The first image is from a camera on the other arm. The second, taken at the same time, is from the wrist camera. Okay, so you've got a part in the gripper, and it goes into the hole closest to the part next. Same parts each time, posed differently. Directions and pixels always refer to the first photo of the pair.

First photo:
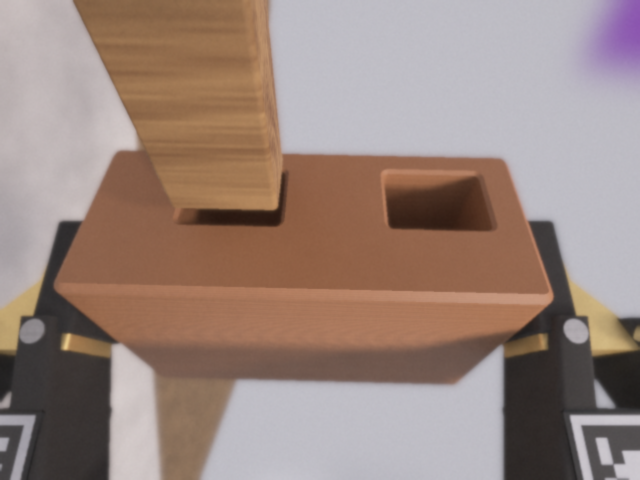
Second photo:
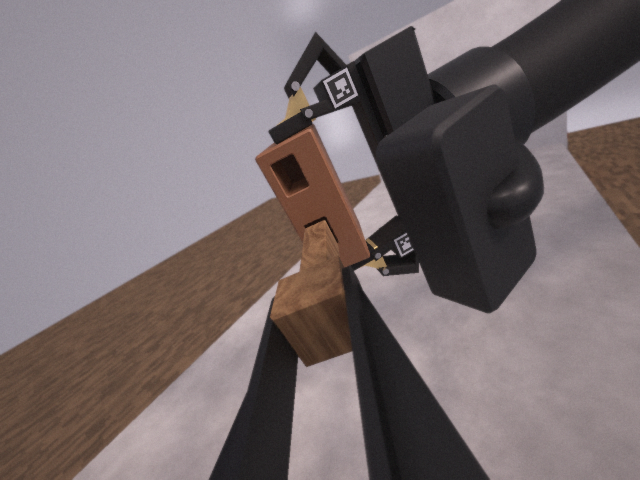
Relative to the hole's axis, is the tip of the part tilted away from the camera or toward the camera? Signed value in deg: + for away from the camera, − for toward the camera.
0
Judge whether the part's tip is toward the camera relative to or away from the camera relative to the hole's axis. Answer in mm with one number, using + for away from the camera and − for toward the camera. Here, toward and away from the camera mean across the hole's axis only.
0.0
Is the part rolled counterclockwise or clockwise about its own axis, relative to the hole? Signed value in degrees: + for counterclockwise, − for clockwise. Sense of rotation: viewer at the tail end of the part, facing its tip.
0
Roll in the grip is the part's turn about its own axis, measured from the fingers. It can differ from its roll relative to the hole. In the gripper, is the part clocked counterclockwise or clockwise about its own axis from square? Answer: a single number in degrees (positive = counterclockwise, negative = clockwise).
0
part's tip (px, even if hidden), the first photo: [230, 184]
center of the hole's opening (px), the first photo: [233, 194]

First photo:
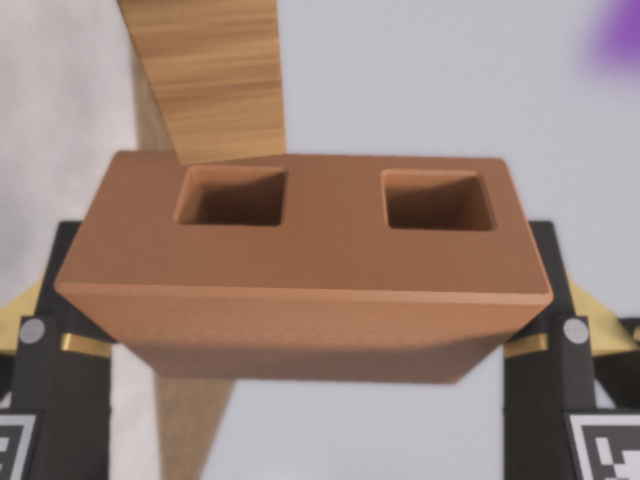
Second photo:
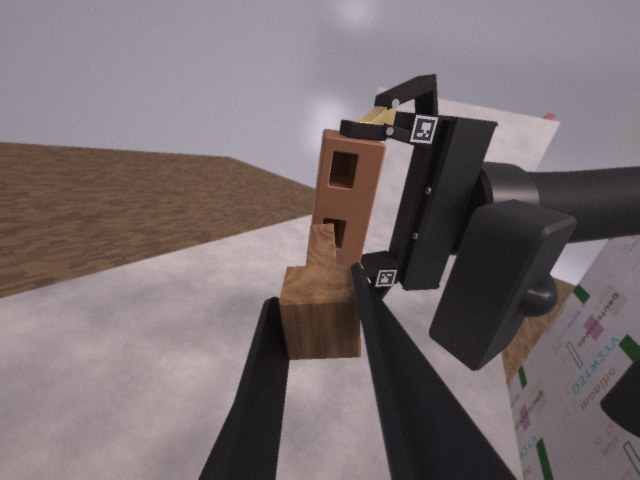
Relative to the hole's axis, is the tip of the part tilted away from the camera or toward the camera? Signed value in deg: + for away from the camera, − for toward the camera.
-1
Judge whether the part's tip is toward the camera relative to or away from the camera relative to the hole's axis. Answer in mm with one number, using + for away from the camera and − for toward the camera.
6.2
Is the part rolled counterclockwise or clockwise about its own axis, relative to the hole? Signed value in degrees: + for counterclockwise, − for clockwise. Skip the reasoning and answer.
11
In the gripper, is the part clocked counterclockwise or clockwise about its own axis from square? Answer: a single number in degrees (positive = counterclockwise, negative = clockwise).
-22
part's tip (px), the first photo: [232, 138]
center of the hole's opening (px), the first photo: [233, 194]

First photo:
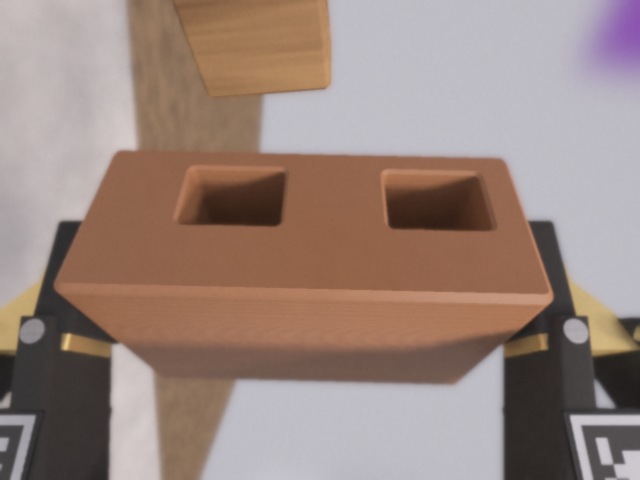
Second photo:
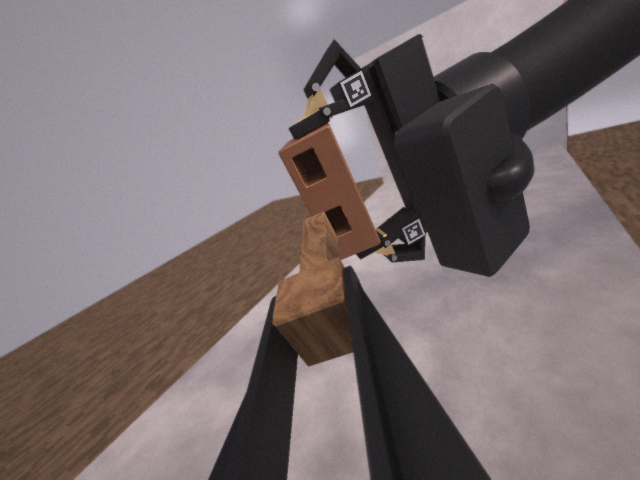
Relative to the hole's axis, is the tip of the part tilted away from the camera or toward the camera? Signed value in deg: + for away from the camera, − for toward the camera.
-3
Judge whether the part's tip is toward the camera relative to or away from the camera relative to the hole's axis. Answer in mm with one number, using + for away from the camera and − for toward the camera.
5.3
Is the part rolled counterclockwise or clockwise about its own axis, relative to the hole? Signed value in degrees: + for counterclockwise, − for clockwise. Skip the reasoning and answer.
0
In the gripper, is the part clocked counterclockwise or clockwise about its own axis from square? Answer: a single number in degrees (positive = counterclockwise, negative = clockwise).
0
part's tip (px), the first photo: [273, 73]
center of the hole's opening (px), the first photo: [233, 194]
